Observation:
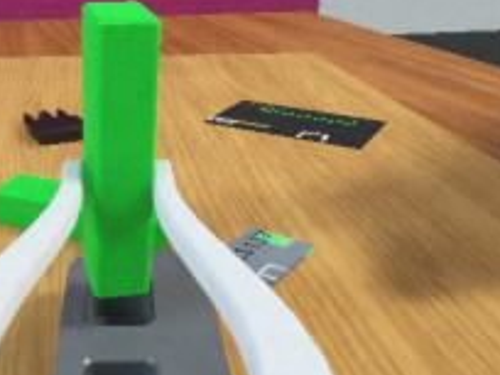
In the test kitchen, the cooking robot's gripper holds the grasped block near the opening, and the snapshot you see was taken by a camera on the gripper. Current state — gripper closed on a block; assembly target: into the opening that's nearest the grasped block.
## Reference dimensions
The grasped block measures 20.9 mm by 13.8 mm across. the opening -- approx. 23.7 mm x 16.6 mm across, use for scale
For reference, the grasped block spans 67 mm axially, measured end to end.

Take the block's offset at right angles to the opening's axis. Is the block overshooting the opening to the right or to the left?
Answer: left
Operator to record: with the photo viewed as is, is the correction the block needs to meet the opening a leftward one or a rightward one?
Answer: Rightward
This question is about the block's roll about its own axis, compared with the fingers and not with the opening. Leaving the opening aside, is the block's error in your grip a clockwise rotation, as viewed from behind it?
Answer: No
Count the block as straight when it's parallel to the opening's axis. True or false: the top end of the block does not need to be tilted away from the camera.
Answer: False
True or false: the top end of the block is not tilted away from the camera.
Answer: True
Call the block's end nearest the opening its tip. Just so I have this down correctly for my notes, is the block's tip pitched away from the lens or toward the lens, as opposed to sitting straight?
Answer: Away
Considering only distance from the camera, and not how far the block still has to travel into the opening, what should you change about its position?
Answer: Move it farther from the camera
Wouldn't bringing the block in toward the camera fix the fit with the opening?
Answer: No
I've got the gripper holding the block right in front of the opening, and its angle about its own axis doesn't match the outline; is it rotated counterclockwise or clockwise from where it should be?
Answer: It's rotated 11° counterclockwise from where it should be.
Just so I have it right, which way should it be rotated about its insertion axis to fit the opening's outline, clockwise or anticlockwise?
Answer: Clockwise
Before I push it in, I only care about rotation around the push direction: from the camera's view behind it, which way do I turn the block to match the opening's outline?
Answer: Clockwise
